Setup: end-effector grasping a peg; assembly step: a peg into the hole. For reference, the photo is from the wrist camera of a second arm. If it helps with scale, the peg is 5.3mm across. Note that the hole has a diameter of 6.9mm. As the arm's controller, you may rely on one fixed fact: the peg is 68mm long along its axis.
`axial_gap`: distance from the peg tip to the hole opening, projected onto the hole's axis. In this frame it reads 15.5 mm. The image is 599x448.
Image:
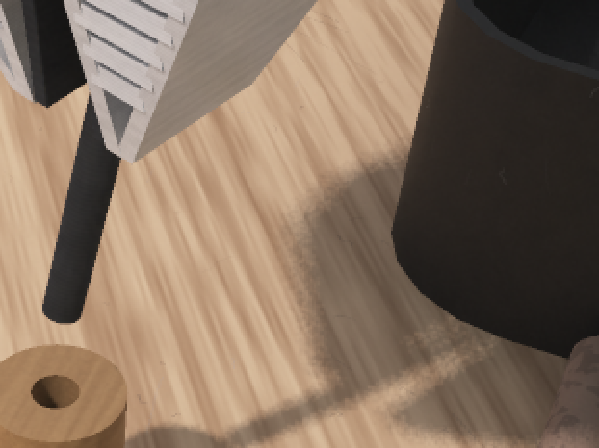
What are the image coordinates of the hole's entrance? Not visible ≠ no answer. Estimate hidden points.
[55, 391]
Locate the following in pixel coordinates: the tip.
[61, 310]
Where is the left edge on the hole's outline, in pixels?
[31, 391]
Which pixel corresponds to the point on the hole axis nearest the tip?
[55, 304]
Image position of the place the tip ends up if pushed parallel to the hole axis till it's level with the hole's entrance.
[61, 397]
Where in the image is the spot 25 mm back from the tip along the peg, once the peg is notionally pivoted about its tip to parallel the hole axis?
[63, 143]
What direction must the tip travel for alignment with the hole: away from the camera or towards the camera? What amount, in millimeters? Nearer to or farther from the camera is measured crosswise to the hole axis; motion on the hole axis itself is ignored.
Away, 1.3 mm
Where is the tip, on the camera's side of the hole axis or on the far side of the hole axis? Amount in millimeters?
Camera's side, 1.3 mm
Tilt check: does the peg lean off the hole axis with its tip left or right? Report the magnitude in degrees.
Left, 10°
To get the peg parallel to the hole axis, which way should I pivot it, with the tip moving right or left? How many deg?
Right, 10°
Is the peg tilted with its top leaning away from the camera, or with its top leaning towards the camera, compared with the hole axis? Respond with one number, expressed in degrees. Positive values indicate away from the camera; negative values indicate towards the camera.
-1
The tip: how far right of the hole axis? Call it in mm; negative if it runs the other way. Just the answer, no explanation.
0.8
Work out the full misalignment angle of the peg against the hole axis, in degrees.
10°
